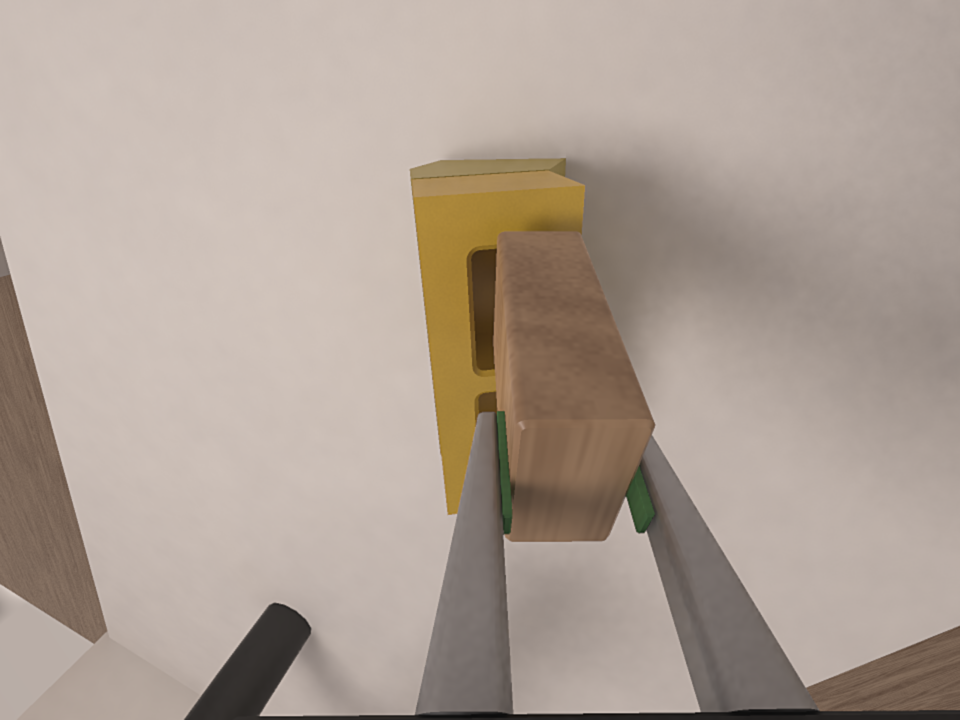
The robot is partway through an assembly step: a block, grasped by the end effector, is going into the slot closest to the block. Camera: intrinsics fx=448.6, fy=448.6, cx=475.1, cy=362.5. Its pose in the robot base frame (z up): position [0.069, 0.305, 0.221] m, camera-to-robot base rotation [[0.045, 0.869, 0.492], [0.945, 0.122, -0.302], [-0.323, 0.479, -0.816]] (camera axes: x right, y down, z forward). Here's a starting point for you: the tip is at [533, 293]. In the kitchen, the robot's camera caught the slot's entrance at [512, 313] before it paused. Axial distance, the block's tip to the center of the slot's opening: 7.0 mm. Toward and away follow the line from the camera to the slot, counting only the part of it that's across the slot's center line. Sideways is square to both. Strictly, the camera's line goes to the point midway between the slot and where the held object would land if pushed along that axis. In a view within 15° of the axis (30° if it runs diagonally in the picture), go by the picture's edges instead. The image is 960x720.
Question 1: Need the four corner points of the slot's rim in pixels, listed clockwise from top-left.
[471, 252], [551, 245], [546, 366], [477, 373]

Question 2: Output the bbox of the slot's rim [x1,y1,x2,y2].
[471, 245, 551, 373]

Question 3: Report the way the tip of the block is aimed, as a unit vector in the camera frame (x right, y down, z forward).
[-0.01, -0.67, 0.74]

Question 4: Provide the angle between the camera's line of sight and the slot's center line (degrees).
26

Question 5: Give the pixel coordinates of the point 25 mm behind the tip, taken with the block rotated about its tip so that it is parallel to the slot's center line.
[556, 326]

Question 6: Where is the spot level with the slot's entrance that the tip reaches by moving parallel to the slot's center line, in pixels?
[527, 285]

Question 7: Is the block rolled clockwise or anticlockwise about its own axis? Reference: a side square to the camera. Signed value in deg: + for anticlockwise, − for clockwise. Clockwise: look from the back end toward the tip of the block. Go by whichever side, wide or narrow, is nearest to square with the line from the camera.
-14

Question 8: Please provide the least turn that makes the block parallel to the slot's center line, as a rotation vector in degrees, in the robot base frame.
[-8, -11, 6]

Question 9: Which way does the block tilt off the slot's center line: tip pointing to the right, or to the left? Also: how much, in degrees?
13° right

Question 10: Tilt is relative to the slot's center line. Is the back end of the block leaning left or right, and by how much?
Left, 13°

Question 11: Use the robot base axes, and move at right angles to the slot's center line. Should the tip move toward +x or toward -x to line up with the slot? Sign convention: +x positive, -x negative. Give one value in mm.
9.3

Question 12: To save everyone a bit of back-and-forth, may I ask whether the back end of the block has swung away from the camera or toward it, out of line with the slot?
Away

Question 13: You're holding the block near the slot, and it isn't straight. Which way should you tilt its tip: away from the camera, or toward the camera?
away

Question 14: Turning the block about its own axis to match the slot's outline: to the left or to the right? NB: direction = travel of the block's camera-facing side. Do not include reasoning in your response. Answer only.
Left

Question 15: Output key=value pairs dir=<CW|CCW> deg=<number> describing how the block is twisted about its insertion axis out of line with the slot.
dir=CW deg=2

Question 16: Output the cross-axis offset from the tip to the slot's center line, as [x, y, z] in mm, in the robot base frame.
[9.3, -4.8, 2.4]

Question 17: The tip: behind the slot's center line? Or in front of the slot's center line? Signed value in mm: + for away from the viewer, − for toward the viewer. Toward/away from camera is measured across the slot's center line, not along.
-5.5

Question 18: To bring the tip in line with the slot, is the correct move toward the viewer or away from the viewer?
Away
